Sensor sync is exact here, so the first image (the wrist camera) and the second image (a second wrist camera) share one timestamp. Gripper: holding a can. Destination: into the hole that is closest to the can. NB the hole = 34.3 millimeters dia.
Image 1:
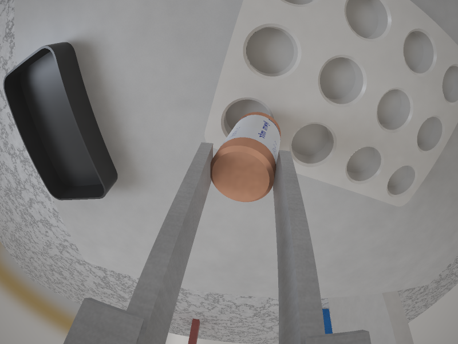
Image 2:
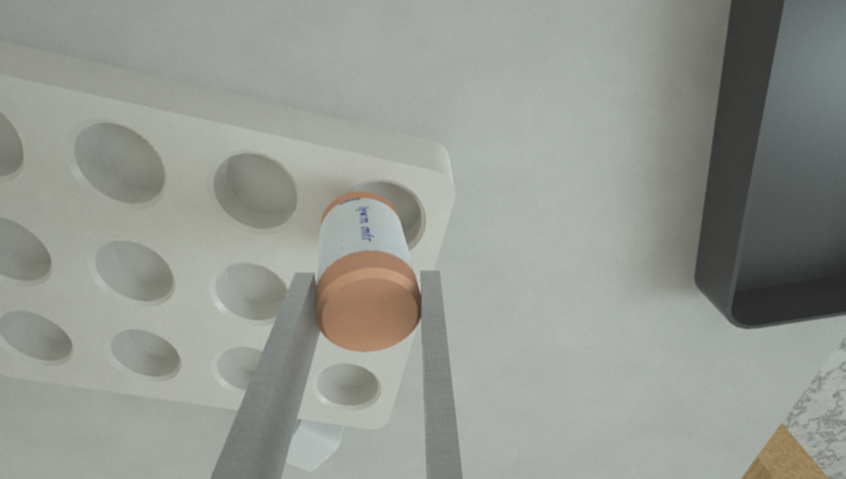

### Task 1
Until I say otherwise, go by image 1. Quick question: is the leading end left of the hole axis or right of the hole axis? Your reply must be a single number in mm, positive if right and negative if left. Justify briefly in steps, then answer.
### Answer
Leading end at (258, 133), hole at (247, 123)
Gap along the axis ≈ 9.4 mm
Pushed straight in, it lands at (257, 128)
Its miss has a component of 10.0 px right
Scale that way ≈ 1.39 px/mm
Offset = 10.0 / 1.39 = 7.2 mm
Answer: 7.2
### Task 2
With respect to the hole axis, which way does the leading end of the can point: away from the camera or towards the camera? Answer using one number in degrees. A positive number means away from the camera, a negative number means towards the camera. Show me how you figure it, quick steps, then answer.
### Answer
Leading end at (258, 133)
50 mm back along its center line: (243, 170)
If it were straight, that would be at (260, 173)
The difference has a component of 2.3 px towards the camera
At about 1.72 px/mm, that's 2.3 / 1.72 = 1.3 mm
Its tail end leans asin(1.3 / 50) = 1° that way, so its leading end points away from the camera
Answer: 1
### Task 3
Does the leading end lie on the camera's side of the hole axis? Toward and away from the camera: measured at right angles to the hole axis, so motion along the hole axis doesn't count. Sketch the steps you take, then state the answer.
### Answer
Image 1: leading end at (258, 133), hole at (247, 123)
Image 2: leading end at (360, 225), hole at (381, 220)
Let g be the gap along the axis, d the offset away from image 1's camera, and s the offset to the right in image 1
s ≈ 7.2 mm
In image 1 it looks 6.5 mm out along the axis: 0.35 g + 0.93 d - 0.06 s = 6.5
In image 2 it looks 3.2 mm out along the axis: 0.47 g - 0.84 d + 0.29 s = 3.2
Solving: g = 9.4 mm, d = 3.9 mm
Answer: no
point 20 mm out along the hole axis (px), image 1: (247, 134)
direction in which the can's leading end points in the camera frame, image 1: [0.26, -0.51, 0.82]
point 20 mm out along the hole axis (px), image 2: (377, 244)
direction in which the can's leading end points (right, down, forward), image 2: [-0.18, -0.50, 0.85]
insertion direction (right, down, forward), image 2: [0.00, -0.50, 0.87]
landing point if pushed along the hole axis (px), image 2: (363, 214)
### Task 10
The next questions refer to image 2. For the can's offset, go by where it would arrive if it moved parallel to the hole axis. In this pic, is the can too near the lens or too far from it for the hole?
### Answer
Too near
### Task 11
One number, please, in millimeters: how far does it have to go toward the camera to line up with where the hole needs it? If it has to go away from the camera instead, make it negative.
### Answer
-1.0 mm
